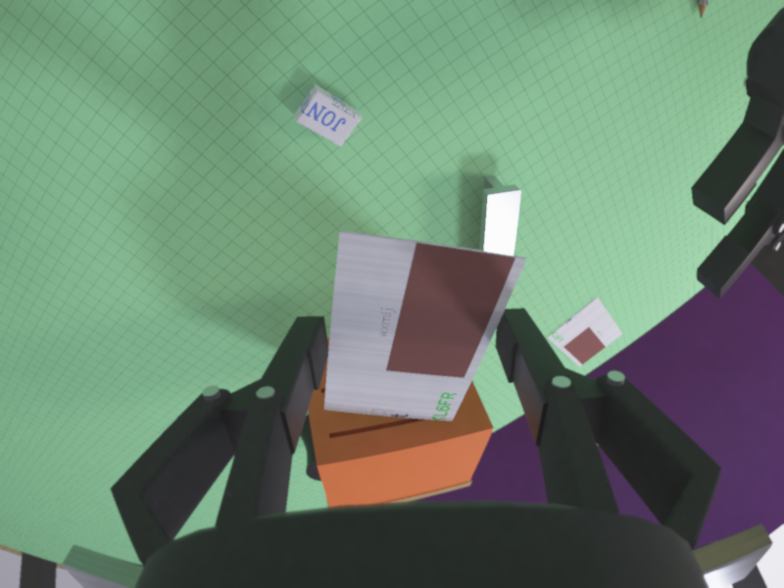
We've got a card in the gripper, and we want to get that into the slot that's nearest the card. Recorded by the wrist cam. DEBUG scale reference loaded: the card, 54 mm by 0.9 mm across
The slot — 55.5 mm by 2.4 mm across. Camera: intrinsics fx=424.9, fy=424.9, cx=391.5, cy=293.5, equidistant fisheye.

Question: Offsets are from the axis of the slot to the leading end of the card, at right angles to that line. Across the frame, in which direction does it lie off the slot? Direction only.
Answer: left
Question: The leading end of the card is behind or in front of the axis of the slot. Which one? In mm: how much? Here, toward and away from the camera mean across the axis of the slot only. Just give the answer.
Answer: behind, 0.3 mm
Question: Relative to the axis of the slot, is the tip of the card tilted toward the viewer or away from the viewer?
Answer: toward
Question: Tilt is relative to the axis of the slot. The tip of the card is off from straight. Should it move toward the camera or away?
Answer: away
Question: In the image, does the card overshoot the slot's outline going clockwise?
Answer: Yes.
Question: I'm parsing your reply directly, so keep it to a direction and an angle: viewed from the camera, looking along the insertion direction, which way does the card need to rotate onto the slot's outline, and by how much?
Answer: counterclockwise 14.3°
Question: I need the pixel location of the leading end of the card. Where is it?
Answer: (389, 415)
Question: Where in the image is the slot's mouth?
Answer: (393, 424)
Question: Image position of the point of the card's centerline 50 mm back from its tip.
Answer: (412, 333)
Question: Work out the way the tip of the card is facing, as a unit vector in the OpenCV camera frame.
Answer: [-0.16, 0.75, 0.64]
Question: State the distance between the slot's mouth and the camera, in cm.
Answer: 18.5 cm
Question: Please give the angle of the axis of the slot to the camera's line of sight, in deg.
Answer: 30.2°
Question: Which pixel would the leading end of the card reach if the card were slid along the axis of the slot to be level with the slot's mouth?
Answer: (388, 423)
